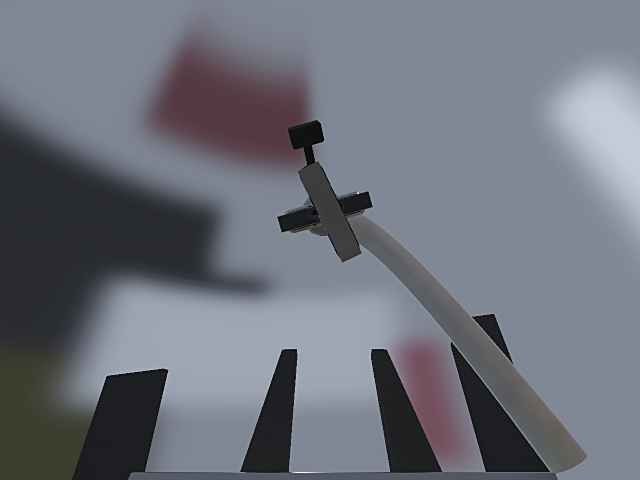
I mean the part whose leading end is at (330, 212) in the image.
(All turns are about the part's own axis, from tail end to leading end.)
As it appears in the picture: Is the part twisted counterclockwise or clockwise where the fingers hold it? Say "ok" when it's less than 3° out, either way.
Counterclockwise
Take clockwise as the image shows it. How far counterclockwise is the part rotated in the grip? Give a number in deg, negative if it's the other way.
10.6
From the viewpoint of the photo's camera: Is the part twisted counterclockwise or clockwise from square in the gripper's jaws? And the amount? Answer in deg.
Counterclockwise, 10.6°
